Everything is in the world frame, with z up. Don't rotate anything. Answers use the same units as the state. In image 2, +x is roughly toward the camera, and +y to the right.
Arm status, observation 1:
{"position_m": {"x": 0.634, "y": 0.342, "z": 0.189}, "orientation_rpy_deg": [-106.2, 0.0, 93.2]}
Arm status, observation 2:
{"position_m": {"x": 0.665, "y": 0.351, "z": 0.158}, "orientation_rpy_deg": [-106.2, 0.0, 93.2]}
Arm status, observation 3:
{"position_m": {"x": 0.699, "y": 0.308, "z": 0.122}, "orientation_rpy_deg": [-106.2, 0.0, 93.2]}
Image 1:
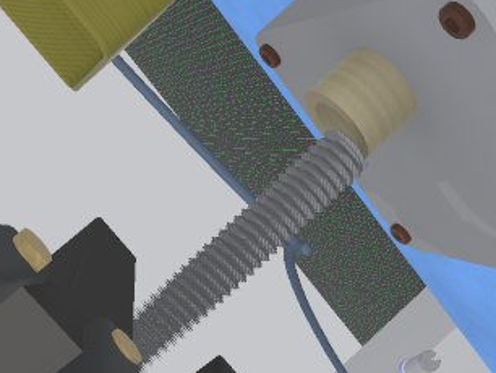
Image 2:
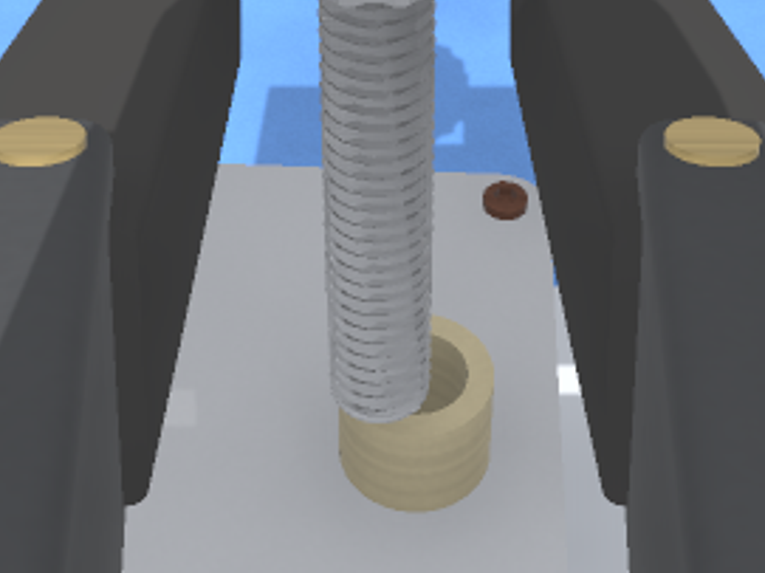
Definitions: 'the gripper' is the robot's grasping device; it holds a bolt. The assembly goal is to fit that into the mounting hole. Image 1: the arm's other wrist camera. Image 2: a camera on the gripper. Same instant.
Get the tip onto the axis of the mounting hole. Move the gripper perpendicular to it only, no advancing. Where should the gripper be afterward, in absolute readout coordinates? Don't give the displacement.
{"x": 0.695, "y": 0.311, "z": 0.122}

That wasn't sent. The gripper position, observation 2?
{"x": 0.665, "y": 0.351, "z": 0.158}

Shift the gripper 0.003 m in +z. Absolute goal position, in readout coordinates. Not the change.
{"x": 0.699, "y": 0.308, "z": 0.125}

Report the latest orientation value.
[-106.2, 0.0, 93.2]
